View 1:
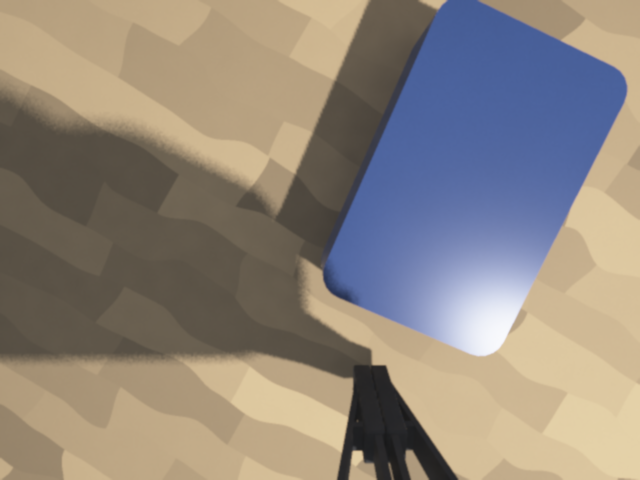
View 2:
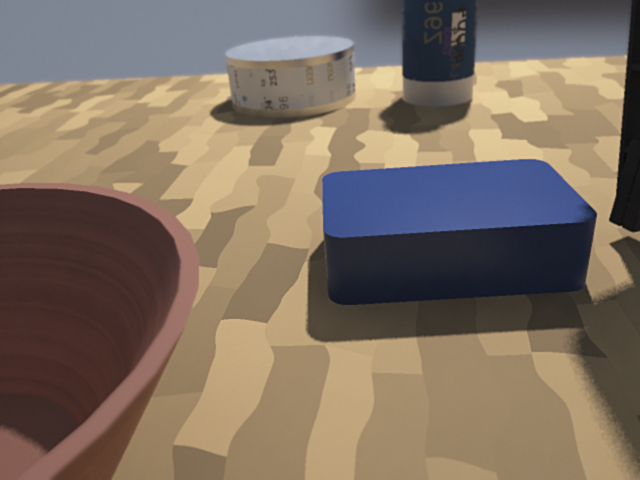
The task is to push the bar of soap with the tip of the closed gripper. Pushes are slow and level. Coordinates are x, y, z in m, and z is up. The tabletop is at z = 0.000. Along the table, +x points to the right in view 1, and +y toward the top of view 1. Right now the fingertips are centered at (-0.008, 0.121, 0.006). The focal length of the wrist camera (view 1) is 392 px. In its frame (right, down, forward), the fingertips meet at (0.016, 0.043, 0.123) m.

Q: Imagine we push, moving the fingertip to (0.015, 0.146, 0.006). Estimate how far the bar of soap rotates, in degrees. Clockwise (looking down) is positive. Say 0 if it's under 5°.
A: -10
